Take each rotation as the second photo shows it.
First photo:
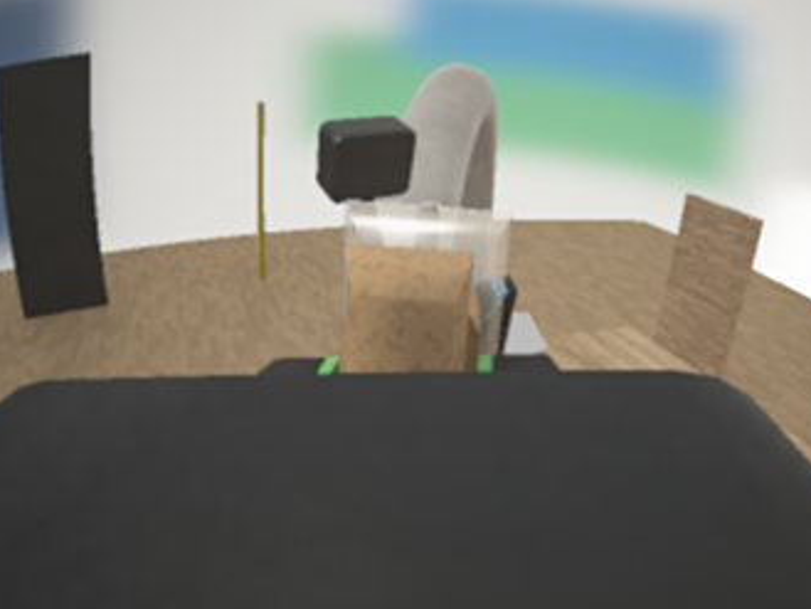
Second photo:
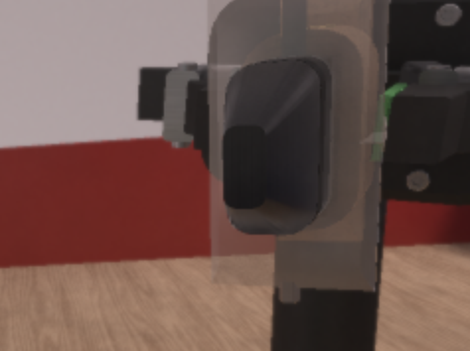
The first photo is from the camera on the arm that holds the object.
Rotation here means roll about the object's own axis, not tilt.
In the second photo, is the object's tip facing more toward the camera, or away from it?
Toward
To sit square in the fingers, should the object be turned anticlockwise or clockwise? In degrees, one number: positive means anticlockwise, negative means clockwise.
-6
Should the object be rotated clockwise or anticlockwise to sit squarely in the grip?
Clockwise
